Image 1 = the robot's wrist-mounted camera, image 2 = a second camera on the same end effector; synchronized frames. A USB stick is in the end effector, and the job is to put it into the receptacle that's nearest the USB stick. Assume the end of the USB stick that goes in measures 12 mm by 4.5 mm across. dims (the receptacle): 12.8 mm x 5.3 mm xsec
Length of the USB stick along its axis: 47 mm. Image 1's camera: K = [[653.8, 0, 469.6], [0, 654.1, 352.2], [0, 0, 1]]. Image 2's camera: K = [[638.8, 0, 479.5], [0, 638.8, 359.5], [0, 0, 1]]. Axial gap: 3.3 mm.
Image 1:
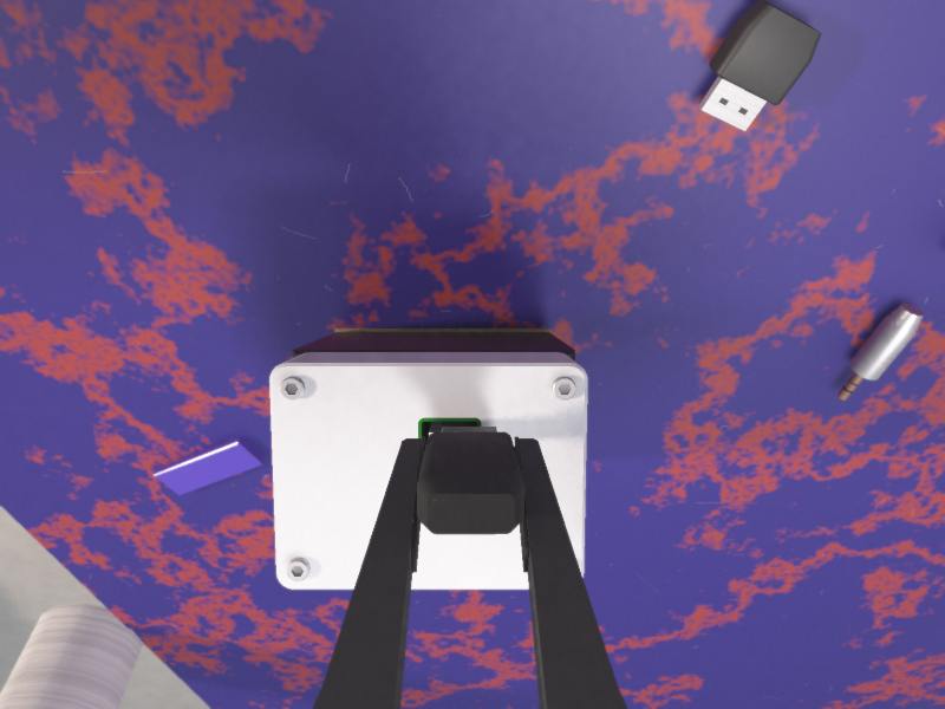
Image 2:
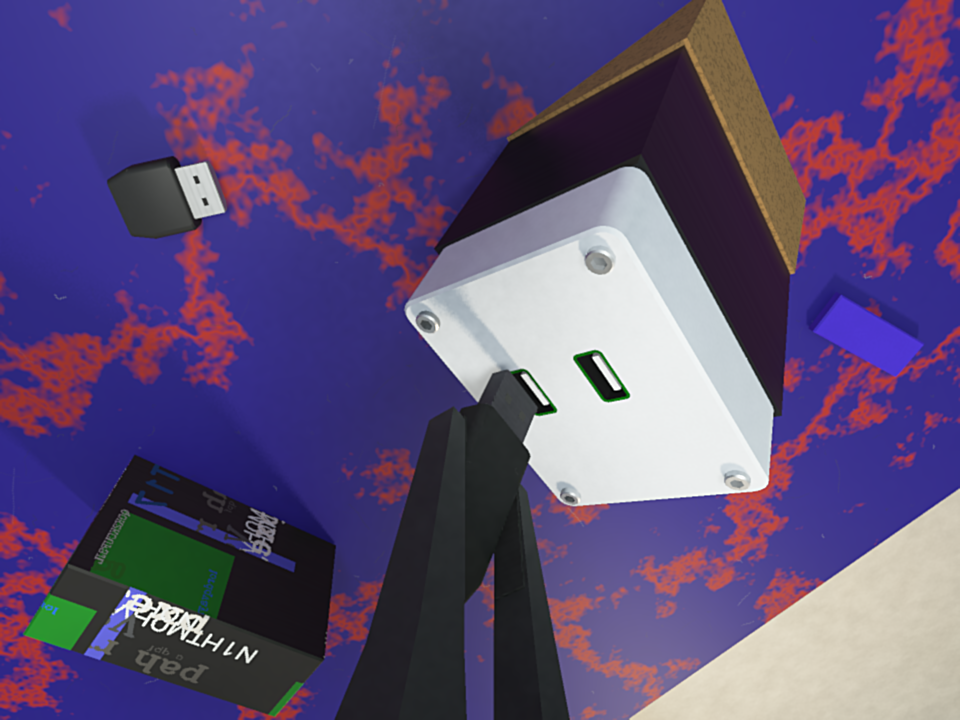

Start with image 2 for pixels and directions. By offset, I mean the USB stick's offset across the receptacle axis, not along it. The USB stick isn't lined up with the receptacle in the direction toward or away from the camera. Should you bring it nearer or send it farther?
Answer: Farther

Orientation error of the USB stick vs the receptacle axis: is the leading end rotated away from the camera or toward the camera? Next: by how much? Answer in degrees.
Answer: Away, 0.5 degrees

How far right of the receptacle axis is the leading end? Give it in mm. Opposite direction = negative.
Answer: -3
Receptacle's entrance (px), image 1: (449, 432)
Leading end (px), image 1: (469, 436)
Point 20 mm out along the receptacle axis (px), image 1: (446, 456)
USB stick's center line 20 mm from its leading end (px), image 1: (469, 462)
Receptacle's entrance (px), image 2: (530, 393)
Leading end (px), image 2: (515, 390)
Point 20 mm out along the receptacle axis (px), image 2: (500, 464)
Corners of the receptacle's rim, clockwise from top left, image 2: (505, 375), (524, 370), (555, 410), (536, 414)
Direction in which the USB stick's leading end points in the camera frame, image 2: [0.35, -0.67, 0.65]
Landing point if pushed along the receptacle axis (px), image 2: (520, 379)
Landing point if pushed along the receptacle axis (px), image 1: (469, 432)
